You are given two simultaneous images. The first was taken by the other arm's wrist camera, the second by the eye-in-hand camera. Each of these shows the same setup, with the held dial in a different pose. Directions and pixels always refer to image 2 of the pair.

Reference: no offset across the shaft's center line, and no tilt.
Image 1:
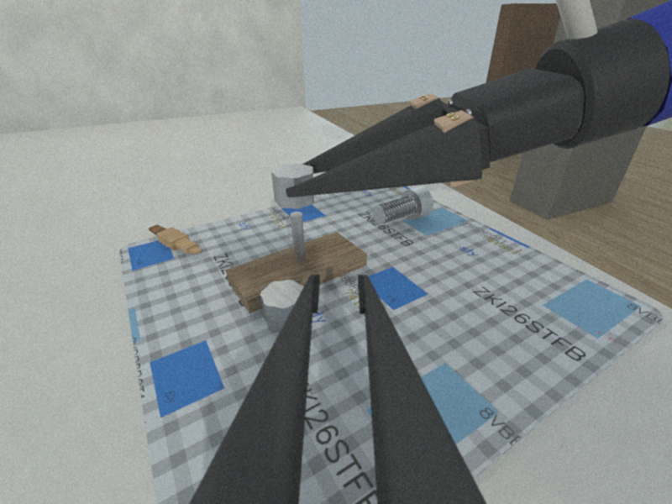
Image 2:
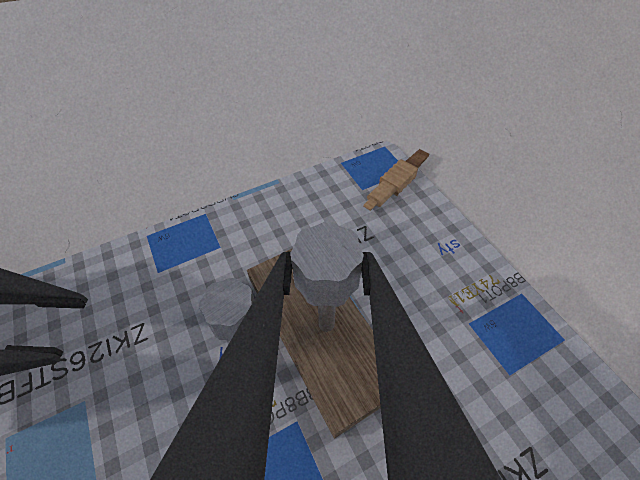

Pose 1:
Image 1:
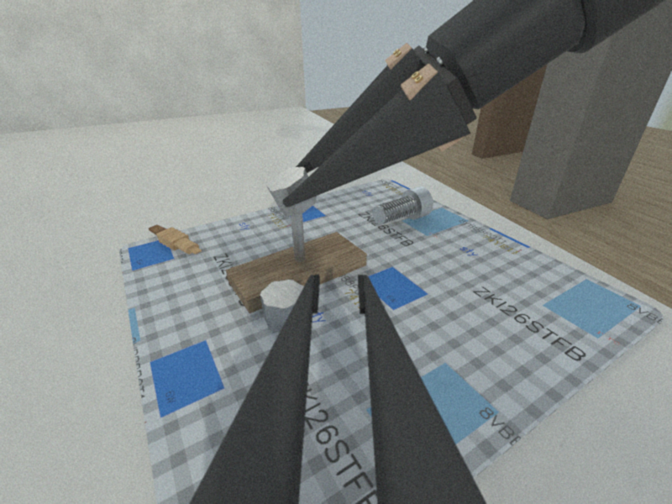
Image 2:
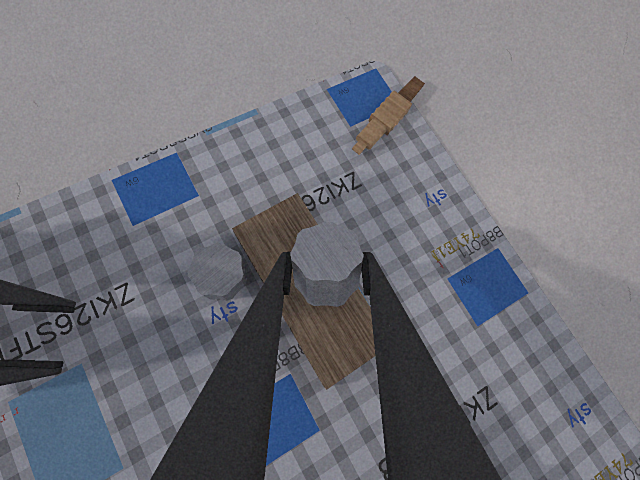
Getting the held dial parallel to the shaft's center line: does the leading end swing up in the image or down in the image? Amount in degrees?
up, 20°
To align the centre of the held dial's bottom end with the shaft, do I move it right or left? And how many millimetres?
0.0 mm
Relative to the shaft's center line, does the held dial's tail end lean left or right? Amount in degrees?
left, 6°
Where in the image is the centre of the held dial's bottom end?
(326, 278)
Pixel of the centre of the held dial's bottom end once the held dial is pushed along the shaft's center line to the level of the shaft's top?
(324, 281)
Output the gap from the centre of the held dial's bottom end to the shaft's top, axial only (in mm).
8.3 mm

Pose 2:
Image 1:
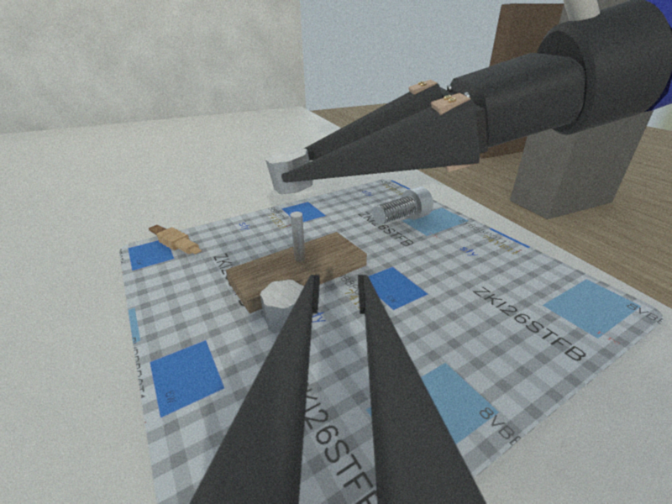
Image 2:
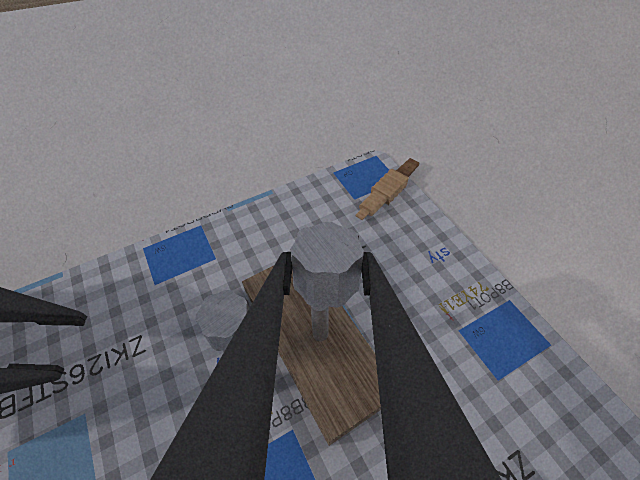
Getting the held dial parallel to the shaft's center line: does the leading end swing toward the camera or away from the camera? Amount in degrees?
away, 10°
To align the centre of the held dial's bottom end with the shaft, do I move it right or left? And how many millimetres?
left, 3.4 mm
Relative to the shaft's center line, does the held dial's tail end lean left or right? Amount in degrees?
right, 1°
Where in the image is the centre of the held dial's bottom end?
(326, 281)
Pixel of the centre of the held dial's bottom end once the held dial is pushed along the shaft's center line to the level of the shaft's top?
(326, 302)
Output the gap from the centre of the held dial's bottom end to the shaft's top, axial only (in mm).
21.3 mm

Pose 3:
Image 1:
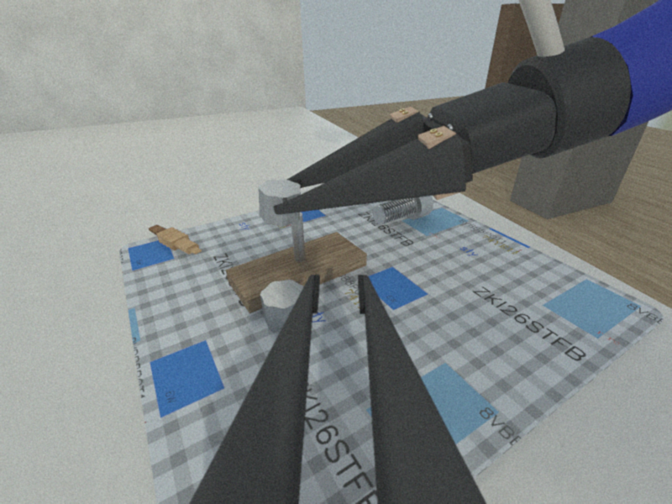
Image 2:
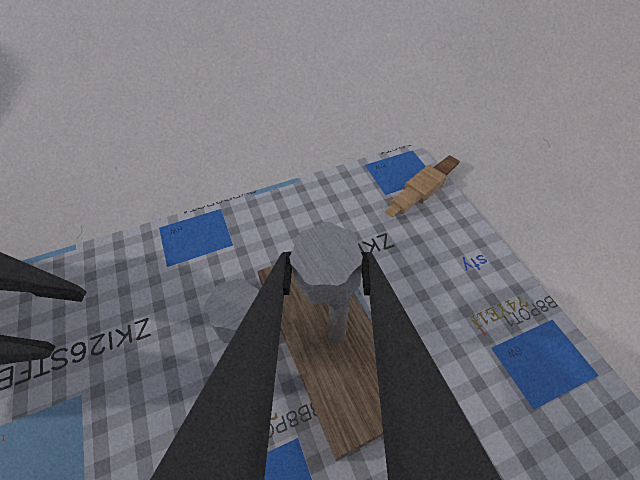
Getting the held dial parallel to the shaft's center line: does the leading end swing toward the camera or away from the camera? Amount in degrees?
toward, 6°
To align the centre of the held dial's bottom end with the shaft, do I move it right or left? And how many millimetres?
right, 5.0 mm
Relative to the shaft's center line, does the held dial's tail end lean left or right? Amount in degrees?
left, 3°
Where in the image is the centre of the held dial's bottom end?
(328, 275)
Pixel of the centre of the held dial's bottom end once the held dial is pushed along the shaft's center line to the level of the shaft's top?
(328, 277)
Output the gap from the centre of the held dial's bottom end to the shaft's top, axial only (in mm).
1.8 mm
